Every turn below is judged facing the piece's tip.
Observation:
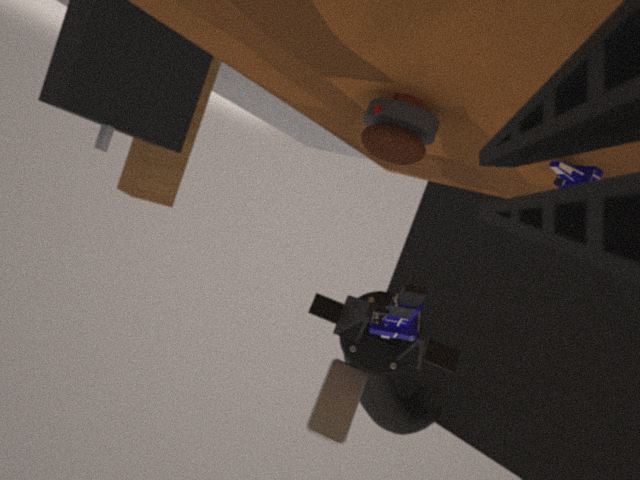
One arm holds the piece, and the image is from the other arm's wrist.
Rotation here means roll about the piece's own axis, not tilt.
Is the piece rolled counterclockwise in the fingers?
Yes

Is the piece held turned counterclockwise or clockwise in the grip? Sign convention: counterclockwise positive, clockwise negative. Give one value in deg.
12
